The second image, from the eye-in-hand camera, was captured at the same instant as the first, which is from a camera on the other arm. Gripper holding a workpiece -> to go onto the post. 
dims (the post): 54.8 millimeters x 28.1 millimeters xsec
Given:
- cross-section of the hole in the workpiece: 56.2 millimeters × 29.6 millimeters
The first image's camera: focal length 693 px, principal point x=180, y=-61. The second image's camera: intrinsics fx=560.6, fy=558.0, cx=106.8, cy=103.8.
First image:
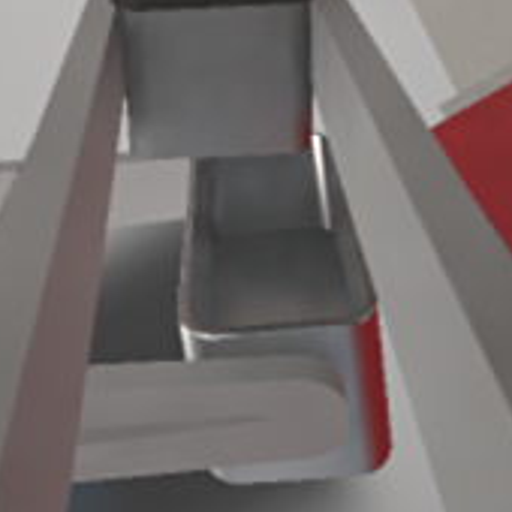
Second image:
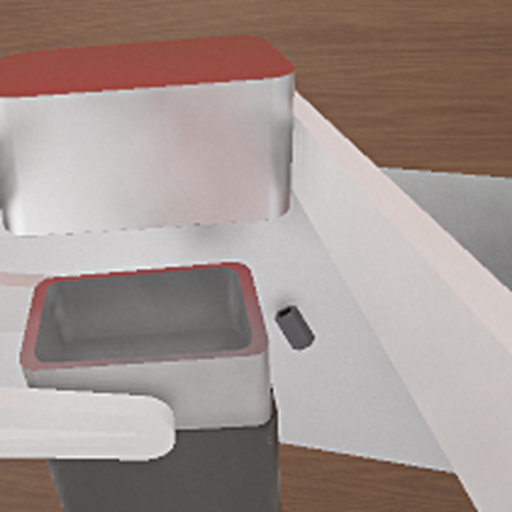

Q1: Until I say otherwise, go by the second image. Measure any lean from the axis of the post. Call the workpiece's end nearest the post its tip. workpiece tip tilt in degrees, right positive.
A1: -4
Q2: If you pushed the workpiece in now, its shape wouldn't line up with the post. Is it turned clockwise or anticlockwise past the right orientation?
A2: It's turned anticlockwise past it.
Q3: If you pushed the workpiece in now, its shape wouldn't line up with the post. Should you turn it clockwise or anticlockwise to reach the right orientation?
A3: Turn it clockwise.
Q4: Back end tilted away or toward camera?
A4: away
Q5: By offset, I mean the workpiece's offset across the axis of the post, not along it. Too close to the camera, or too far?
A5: Too far.
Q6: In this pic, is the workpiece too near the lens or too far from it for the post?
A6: Too far
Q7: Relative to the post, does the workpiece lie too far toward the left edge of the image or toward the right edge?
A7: It lies too far toward the right edge.
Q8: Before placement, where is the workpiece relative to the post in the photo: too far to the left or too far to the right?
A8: It's too far to the right.
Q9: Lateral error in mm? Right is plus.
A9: 5 mm
